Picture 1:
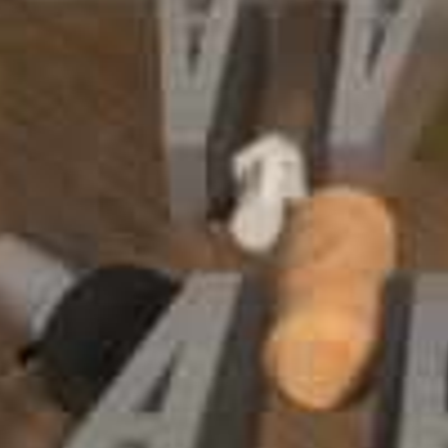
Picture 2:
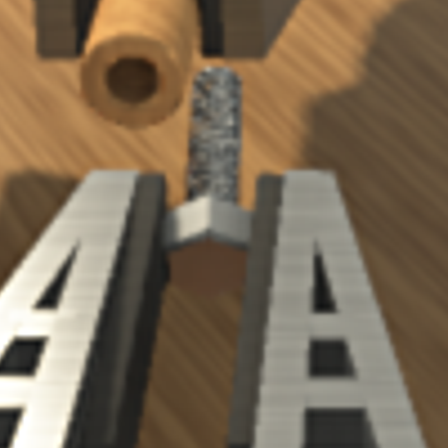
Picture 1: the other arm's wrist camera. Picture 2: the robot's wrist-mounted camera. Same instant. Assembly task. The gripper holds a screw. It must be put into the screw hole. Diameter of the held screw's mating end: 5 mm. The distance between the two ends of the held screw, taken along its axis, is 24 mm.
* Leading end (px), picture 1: x=256, y=226
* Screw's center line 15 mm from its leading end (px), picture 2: x=212, y=195
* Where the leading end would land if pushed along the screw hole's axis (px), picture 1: x=255, y=230
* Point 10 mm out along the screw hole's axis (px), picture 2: x=119, y=134
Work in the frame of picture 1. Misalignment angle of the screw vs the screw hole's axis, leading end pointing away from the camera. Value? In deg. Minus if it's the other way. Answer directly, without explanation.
-14
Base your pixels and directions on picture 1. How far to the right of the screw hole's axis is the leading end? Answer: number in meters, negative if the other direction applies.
-0.008
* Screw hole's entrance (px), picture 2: x=132, y=83
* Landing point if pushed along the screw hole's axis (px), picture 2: x=217, y=80
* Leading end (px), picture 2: x=217, y=84
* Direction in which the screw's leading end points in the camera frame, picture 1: [0.04, 0.20, -0.98]
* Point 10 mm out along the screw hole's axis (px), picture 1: x=349, y=183
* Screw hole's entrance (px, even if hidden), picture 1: x=341, y=233
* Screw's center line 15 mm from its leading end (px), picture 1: x=268, y=188
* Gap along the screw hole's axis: 0.001 m
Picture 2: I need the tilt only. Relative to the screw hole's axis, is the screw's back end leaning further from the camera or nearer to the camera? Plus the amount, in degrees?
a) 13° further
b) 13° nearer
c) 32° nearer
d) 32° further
a
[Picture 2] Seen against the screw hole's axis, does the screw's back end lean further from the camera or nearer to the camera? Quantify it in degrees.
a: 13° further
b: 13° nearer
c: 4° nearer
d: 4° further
a
